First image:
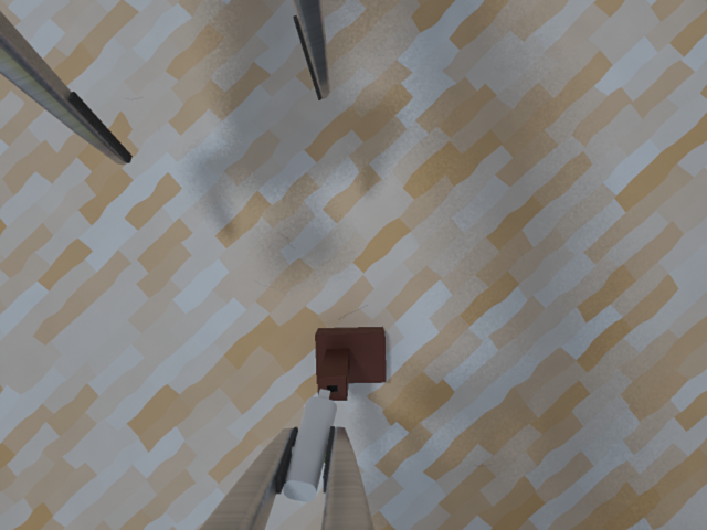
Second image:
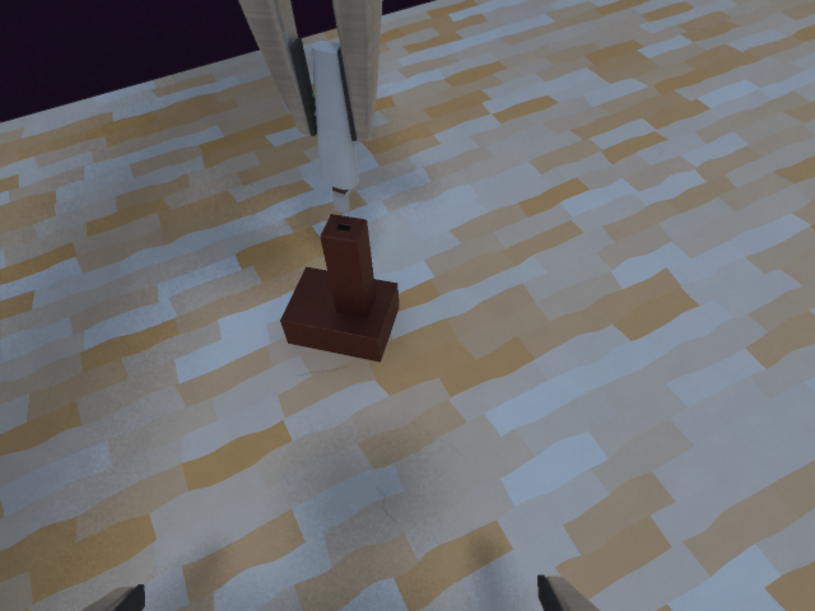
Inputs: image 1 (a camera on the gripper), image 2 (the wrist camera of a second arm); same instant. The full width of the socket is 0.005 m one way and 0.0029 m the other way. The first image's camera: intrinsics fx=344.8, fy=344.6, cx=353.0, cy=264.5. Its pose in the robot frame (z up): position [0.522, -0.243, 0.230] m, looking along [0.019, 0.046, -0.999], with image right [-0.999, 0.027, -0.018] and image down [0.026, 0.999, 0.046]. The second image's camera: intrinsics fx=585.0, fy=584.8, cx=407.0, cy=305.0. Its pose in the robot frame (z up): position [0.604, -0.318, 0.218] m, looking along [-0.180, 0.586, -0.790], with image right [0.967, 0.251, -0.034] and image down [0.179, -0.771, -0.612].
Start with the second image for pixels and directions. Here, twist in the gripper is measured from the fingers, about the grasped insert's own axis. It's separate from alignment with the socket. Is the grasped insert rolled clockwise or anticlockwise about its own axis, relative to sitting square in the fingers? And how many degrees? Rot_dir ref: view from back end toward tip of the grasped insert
Can't tell exactly from this view: probably between 20° clockwise and 8° anticlockwise. A closer look or another angle would help.
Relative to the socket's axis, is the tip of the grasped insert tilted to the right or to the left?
left
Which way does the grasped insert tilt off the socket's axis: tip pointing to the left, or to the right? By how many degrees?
left, 4°
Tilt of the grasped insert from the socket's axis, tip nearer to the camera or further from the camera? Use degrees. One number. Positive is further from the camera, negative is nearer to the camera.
-4
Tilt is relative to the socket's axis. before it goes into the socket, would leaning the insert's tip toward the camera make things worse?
yes
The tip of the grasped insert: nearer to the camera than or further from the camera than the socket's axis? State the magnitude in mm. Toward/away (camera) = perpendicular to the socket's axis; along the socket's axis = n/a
nearer, 4 mm
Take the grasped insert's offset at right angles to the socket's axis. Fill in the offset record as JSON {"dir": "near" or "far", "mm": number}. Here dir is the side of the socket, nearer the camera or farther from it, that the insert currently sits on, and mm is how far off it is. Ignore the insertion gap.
{"dir": "near", "mm": 4}
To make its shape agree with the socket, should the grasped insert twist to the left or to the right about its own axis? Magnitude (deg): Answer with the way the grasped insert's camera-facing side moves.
Hard to tell from this view: probably between 4° right and 32° right. A closer look or another angle would help.
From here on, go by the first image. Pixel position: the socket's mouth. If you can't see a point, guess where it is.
[332, 388]
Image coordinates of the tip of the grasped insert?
[324, 392]
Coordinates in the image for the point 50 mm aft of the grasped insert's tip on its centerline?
[304, 473]
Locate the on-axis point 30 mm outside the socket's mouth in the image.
[326, 419]
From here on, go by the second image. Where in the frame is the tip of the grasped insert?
[342, 209]
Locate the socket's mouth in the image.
[343, 227]
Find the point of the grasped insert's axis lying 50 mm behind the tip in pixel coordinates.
[330, 71]
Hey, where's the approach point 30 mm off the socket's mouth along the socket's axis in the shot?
[332, 161]
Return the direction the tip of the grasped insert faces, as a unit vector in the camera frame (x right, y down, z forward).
[-0.02, 0.67, 0.74]
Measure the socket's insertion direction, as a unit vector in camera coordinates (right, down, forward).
[0.03, 0.61, 0.79]
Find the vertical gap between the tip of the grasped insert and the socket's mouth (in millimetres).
12 mm
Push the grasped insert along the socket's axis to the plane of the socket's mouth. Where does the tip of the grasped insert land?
[346, 234]
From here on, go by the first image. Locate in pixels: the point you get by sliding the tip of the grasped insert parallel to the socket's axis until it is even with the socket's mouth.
[327, 381]
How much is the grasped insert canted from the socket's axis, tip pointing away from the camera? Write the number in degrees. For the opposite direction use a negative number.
-5
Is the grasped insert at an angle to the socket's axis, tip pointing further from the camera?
no
